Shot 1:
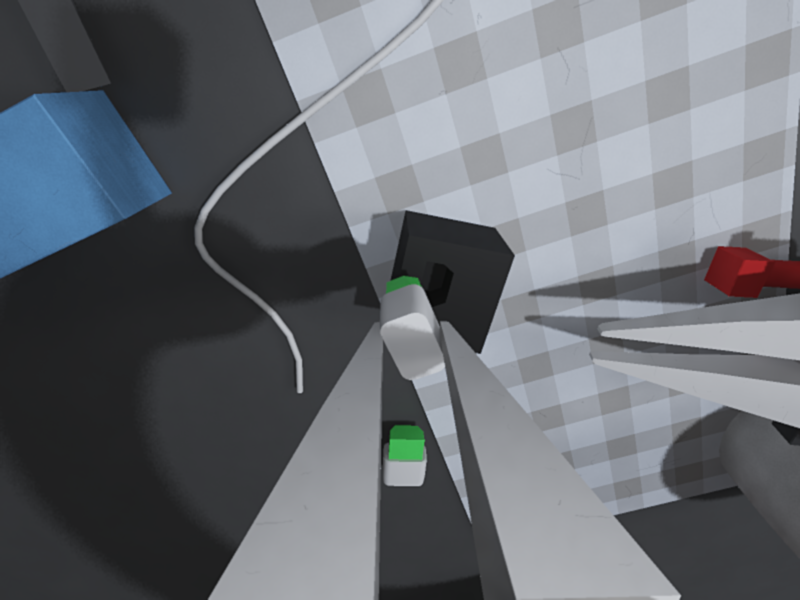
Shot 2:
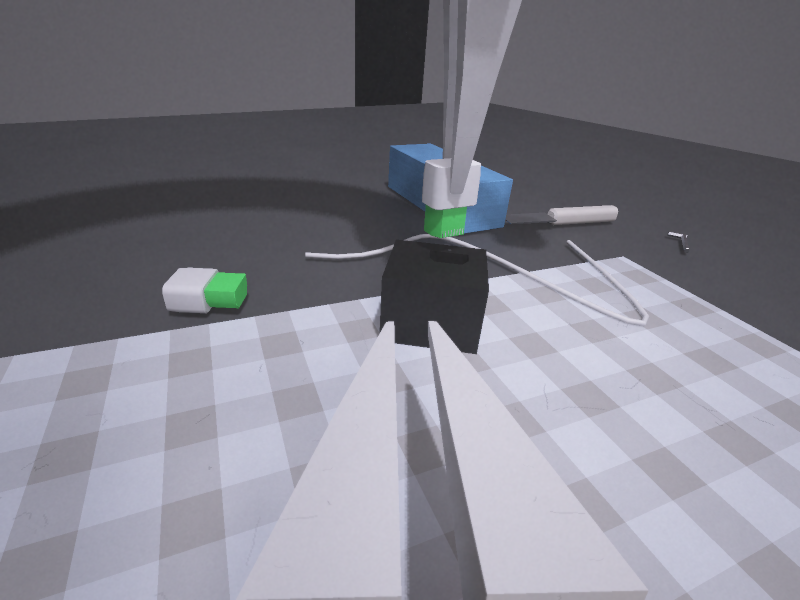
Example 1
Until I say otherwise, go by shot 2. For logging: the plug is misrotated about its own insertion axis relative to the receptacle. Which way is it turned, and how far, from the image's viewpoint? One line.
counterclockwise 34 degrees
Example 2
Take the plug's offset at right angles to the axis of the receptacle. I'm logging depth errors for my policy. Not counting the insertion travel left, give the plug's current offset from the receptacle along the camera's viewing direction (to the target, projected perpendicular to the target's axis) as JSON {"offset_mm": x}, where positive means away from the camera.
{"offset_mm": 11.7}
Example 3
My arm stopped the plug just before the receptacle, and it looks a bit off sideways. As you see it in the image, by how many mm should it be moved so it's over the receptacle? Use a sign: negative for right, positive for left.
-3.3 mm
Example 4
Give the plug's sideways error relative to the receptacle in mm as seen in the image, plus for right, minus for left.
-3.3 mm
